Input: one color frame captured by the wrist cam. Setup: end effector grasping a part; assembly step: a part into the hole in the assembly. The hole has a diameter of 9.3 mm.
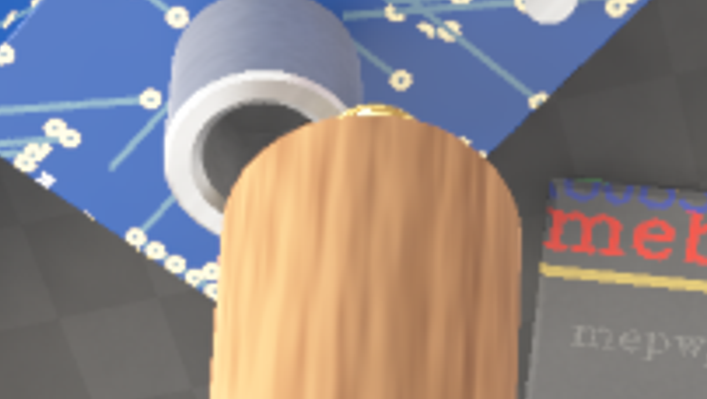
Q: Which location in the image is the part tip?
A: (375, 148)
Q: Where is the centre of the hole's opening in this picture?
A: (264, 163)
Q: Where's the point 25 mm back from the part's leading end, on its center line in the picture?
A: (365, 359)
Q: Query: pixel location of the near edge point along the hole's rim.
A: (262, 108)
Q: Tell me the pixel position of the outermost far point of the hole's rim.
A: (267, 217)
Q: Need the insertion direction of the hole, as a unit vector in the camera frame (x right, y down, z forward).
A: [-0.01, -0.60, 0.80]
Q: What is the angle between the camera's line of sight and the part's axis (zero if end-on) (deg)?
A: 31°
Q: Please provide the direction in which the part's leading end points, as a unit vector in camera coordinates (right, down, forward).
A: [0.05, -0.61, 0.79]
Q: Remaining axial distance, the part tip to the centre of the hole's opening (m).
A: 0.0013 m
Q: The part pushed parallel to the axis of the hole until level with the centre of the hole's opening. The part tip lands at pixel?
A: (375, 139)
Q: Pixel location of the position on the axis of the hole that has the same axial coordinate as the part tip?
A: (264, 173)
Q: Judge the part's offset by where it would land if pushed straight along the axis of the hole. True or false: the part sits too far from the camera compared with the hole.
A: False
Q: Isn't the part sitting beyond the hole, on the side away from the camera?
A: No
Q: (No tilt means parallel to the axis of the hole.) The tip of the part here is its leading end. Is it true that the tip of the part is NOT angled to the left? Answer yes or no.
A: yes
